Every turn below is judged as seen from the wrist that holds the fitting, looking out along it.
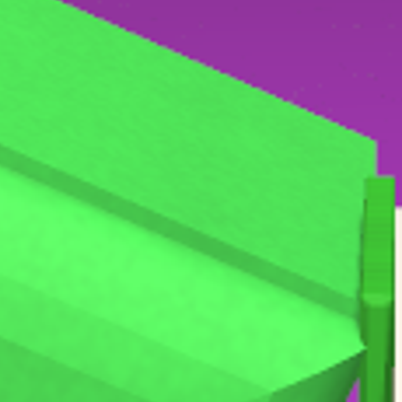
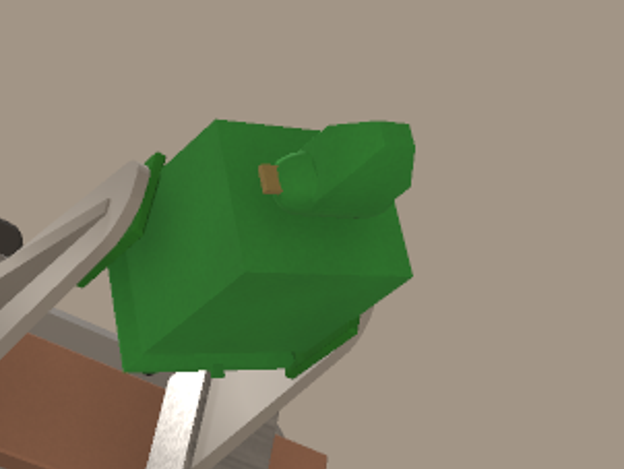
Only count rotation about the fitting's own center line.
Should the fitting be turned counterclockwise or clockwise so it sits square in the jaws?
counterclockwise
